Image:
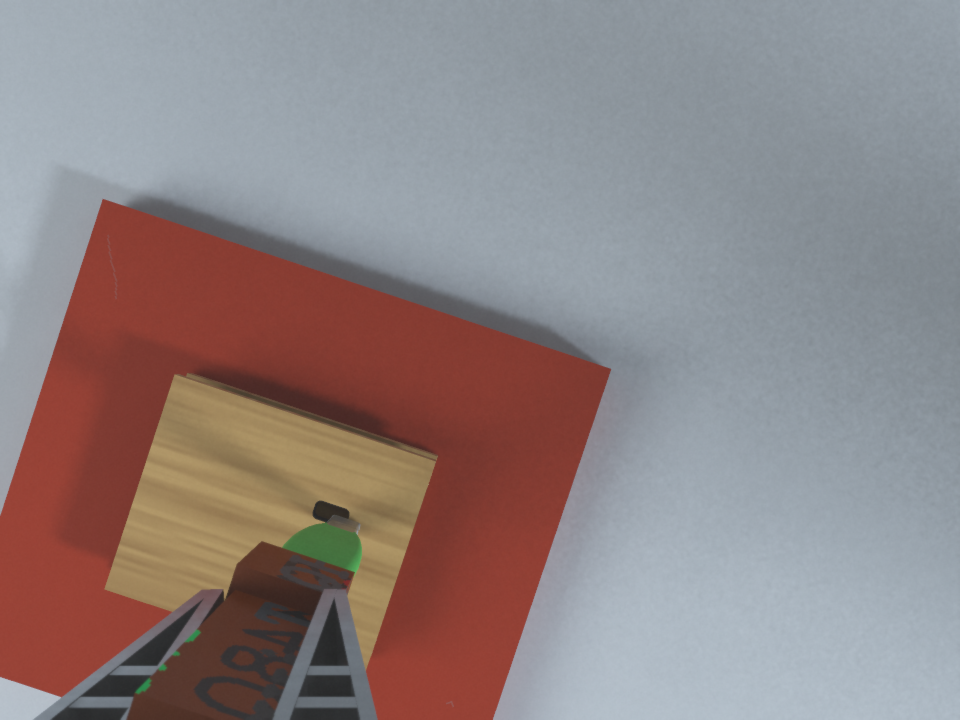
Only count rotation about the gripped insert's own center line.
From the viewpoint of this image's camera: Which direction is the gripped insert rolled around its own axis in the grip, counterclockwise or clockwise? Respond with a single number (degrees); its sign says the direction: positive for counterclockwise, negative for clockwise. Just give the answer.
-18
